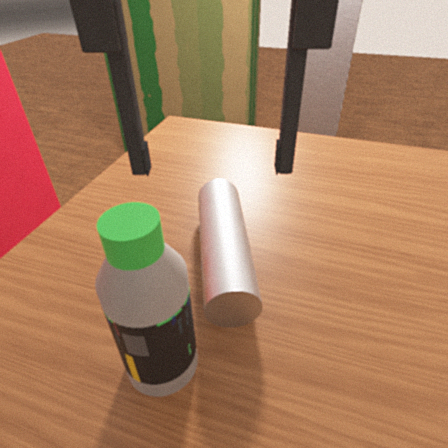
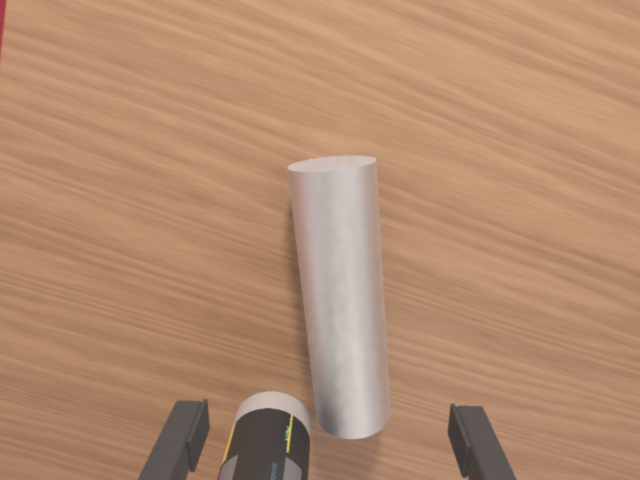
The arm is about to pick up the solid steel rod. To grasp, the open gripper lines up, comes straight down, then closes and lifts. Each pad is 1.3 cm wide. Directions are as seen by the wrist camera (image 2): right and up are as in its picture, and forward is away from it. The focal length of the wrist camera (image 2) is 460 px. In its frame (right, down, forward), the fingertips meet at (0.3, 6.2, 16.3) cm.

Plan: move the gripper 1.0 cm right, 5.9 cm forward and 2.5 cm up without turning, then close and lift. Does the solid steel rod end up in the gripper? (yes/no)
no

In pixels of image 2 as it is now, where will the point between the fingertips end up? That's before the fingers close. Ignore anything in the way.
(345, 316)
